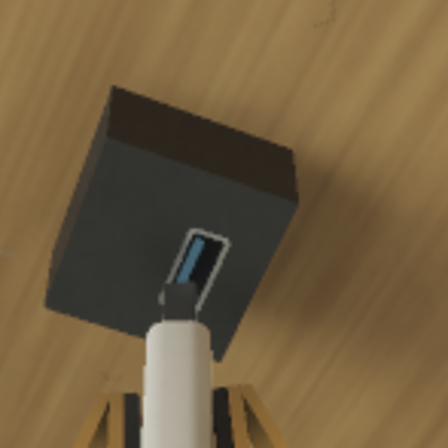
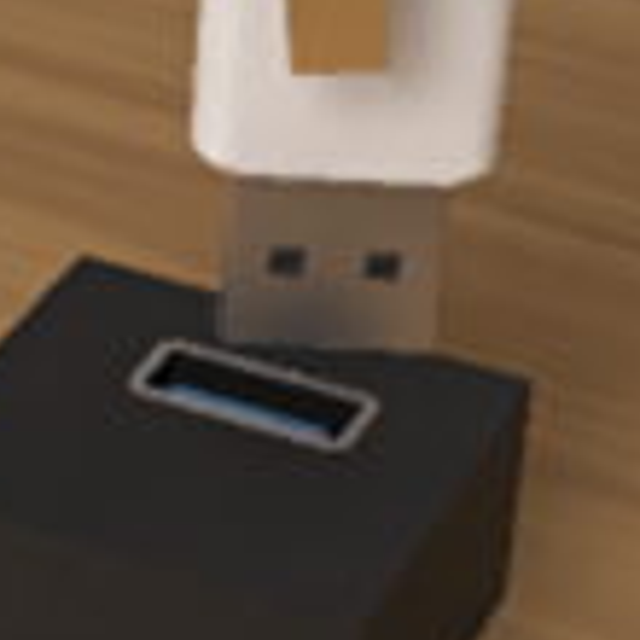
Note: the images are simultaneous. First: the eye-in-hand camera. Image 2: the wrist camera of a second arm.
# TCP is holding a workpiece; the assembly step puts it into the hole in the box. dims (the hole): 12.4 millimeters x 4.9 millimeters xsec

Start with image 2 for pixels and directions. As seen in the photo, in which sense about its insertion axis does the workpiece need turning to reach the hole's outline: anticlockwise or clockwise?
clockwise

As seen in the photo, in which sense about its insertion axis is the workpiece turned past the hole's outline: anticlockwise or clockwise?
anticlockwise

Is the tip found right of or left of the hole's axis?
right

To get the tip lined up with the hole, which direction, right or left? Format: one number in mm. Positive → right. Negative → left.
-3.8
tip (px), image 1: (181, 317)
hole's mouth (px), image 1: (194, 271)
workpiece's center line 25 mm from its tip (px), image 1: (179, 431)
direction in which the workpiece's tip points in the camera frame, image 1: [0.00, -0.66, 0.75]
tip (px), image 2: (325, 329)
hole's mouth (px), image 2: (253, 394)
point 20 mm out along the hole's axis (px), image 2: (277, 91)
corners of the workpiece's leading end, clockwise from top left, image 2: (219, 302), (429, 314), (434, 356), (219, 344)
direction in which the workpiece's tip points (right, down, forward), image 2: [-0.01, 0.87, 0.49]
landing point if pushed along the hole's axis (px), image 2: (317, 416)
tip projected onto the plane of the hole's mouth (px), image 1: (181, 293)

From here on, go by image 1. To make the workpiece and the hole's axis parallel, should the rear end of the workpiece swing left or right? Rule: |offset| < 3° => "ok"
ok
